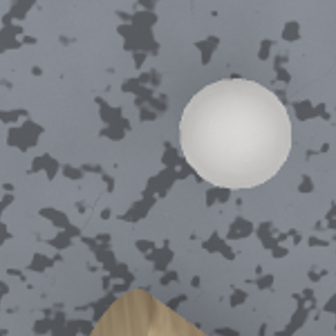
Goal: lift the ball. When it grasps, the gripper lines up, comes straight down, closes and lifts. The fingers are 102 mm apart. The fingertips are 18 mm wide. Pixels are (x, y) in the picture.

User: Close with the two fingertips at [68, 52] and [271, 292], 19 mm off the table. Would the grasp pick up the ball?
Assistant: No.
